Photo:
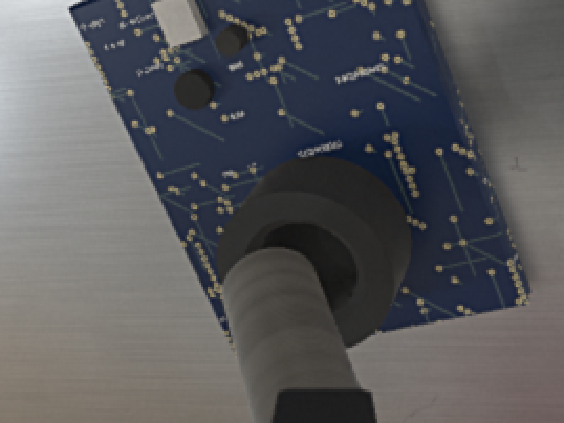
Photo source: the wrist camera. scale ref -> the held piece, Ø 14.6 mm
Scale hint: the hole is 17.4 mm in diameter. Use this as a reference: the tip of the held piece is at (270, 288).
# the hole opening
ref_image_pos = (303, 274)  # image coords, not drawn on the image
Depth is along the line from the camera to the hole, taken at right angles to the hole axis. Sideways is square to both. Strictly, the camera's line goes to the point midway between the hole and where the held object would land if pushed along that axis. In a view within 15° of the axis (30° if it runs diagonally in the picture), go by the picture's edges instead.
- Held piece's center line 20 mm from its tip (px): (297, 375)
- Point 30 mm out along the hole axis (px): (240, 383)
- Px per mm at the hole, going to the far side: 5.0
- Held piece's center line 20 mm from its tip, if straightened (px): (222, 365)
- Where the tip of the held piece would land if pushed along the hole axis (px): (295, 248)

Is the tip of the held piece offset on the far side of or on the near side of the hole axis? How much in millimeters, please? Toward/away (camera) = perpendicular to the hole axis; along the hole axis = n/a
Near side, 3.6 mm

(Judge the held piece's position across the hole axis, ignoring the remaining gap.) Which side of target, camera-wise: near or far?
Near.

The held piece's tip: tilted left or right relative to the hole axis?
Left

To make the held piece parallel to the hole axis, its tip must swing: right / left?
Right
